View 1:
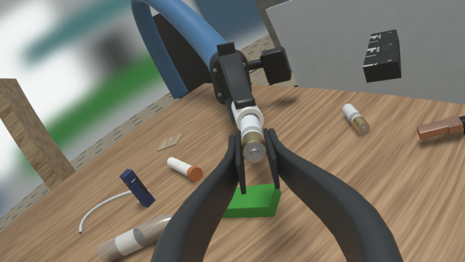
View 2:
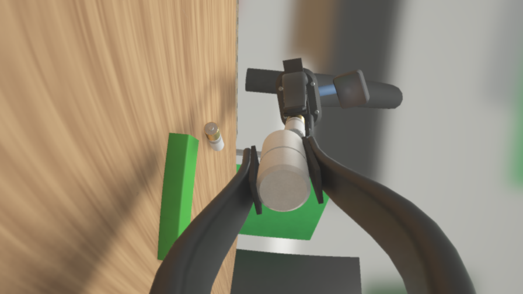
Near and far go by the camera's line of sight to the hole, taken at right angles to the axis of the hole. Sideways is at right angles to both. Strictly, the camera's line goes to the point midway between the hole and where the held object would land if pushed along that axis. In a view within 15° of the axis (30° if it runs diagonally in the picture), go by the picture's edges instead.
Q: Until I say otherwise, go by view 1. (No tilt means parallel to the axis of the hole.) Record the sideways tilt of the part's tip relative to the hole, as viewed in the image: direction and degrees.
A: Right, 5°

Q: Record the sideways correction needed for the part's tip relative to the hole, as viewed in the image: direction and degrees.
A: Left, 5°

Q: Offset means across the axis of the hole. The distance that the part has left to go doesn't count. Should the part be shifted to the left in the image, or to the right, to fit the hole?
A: It should be shifted to the right.

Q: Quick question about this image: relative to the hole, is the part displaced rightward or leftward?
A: It's displaced leftward.

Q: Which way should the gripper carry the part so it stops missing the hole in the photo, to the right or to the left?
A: It should carry it to the right.

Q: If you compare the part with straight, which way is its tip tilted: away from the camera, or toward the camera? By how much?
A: Away from the camera, 4 degrees

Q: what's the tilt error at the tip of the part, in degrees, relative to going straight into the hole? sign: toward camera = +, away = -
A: -4°

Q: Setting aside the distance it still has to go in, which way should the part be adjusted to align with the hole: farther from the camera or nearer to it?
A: Farther

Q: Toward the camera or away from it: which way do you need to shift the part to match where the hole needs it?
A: Away

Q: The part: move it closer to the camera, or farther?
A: Farther
